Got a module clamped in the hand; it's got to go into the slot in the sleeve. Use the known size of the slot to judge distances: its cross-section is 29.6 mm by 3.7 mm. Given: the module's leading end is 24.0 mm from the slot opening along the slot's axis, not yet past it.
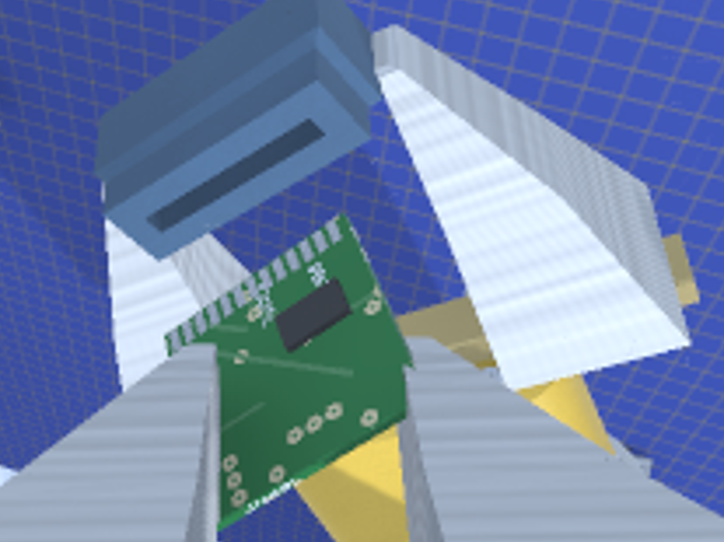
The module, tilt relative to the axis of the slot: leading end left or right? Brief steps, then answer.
Leading end at (253, 278)
30 mm back along its center line: (315, 457)
If it were straight, that would be at (253, 481)
The difference has a component of 61.3 px right
At about 9.38 px/mm, that's 61.3 / 9.38 = 6.5 mm
Its back end leans asin(6.5 / 30) = 13° that way, so its leading end points left
Answer: Left
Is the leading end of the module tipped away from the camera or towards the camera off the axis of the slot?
Away
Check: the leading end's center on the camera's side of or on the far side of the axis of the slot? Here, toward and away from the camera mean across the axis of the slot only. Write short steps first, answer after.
Leading end at (253, 278), slot at (231, 178)
Gap along the axis ≈ 24.0 mm
Pushed straight in, it lands at (254, 150)
Its miss has a component of 28.7 px towards the camera
Scale that way ≈ 5.52 px/mm
Offset = 28.7 / 5.52 = 5.2 mm
Answer: Camera's side
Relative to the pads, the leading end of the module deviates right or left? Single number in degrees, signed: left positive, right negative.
13
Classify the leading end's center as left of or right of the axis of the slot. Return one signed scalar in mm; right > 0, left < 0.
3.1
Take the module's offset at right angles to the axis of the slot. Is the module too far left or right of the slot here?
right
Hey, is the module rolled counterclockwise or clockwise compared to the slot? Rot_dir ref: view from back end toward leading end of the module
Clockwise
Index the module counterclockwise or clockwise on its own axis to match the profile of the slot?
Counterclockwise
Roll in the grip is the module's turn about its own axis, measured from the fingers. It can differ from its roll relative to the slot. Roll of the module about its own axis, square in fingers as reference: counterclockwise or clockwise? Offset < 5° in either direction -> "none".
Counterclockwise
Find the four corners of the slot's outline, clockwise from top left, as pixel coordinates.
(144, 218), (309, 117), (326, 135), (161, 233)
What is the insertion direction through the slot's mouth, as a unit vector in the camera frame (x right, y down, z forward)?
[0.05, -0.78, 0.62]
